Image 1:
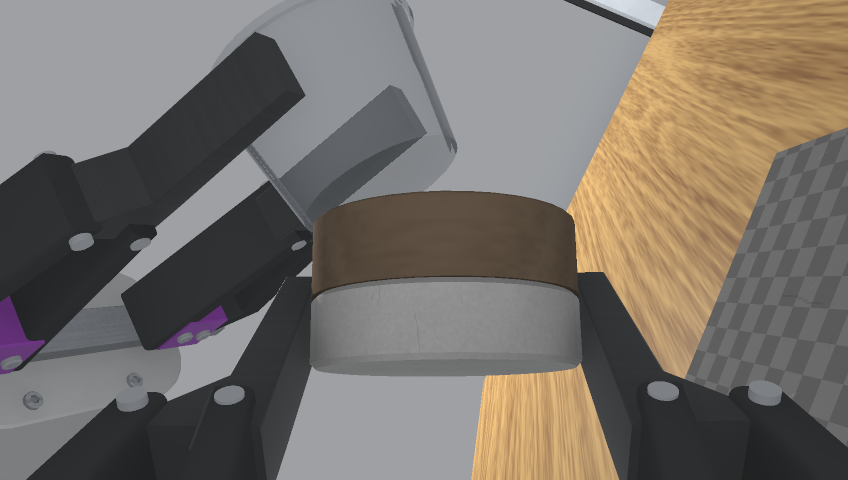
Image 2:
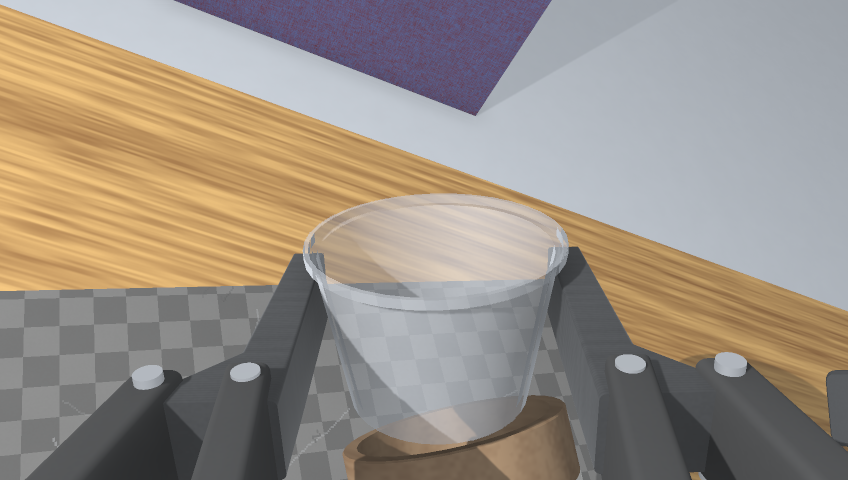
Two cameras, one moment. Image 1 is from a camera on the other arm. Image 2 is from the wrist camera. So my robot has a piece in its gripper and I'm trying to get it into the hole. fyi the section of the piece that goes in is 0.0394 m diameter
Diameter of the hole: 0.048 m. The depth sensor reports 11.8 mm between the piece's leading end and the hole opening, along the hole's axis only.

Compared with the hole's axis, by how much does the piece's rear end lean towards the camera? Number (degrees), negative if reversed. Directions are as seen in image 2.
26.9

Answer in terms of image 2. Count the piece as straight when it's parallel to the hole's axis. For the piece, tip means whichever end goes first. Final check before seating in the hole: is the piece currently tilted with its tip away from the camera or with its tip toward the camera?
It is tilted with its tip 26.9° away from the camera.
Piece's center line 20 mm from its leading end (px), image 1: x=342, y=117
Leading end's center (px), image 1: x=382, y=187

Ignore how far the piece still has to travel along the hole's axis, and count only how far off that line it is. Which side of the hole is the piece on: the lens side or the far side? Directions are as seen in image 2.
the lens side

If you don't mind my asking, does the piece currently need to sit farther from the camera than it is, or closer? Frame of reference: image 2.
farther
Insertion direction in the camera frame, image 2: [0.22, 0.97, -0.05]
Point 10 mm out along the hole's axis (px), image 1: x=442, y=183
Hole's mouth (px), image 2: x=453, y=425
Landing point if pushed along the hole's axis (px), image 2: x=450, y=439
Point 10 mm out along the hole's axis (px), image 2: x=444, y=384
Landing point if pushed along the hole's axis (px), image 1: x=382, y=237
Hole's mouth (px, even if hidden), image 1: x=443, y=228
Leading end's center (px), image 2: x=439, y=387

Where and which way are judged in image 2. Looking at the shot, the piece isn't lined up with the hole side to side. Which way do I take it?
Right

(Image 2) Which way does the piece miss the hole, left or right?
left
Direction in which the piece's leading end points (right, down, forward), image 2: [0.03, 0.92, 0.40]

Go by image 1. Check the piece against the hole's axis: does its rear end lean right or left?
Left

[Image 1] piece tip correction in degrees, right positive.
-28.1
